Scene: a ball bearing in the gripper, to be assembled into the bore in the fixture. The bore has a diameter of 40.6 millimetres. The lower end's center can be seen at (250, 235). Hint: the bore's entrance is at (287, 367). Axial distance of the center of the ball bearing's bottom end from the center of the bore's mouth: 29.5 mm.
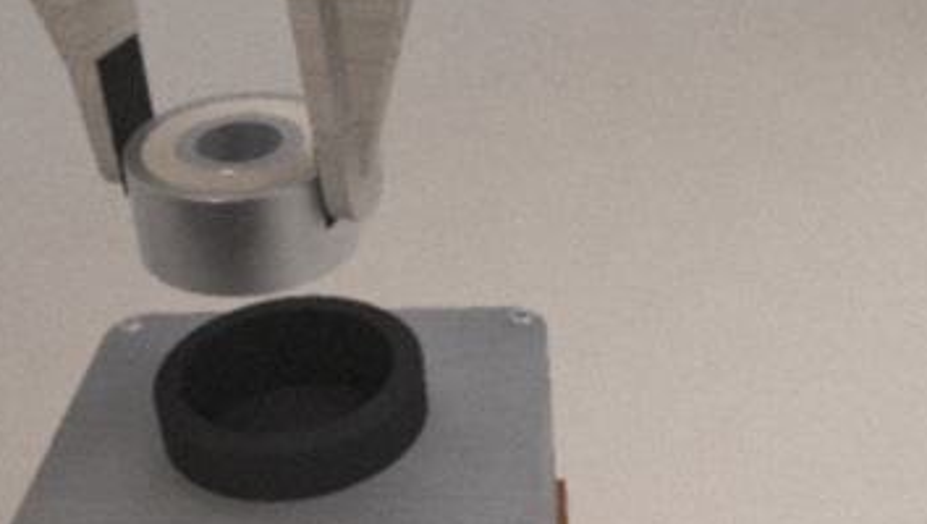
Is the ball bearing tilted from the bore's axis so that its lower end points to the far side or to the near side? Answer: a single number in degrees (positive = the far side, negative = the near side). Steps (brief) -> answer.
If it were straight, the ball bearing would be seen about 61° from end-on
It's seen about 60° from end-on
Its tail end leans 61 - 60 = 1° to the near side, so its lower end points to the far side
Answer: 1
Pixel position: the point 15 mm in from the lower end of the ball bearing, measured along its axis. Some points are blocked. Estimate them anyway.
(241, 160)
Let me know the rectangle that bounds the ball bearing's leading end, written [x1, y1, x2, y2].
[139, 181, 362, 297]
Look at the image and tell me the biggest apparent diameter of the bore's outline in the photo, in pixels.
216 px
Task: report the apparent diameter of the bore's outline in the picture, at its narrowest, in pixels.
122 px
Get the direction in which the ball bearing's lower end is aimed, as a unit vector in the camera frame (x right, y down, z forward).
[0.06, 0.83, 0.55]
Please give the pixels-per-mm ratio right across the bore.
5.3
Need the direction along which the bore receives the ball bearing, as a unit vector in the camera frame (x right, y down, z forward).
[0.11, 0.84, 0.53]
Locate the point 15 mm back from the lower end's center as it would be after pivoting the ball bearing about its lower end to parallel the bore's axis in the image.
(237, 160)
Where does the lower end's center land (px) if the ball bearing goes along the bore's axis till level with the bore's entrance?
(274, 371)
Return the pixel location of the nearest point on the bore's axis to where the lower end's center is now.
(264, 231)
